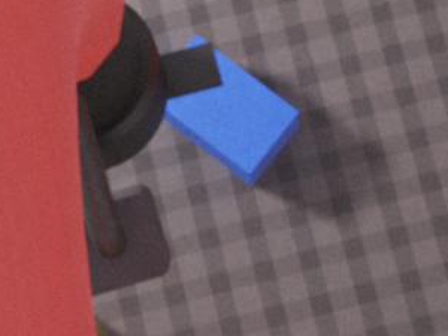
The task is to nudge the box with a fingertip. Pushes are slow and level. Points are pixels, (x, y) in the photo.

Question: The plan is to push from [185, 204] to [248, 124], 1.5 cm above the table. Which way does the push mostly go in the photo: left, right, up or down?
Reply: up

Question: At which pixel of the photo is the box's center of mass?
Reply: [224, 111]

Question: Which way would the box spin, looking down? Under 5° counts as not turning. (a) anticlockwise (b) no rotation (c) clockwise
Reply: a
